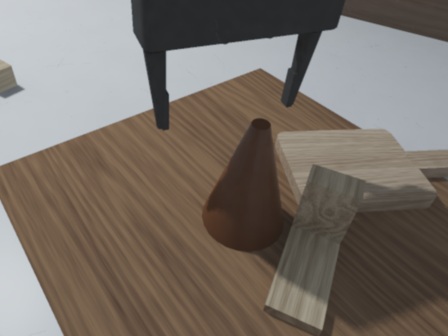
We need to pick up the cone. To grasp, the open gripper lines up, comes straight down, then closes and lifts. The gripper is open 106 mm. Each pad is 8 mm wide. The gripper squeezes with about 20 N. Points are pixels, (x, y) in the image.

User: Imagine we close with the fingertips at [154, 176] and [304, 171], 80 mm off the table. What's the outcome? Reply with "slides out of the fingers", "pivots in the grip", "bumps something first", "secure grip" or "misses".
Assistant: misses
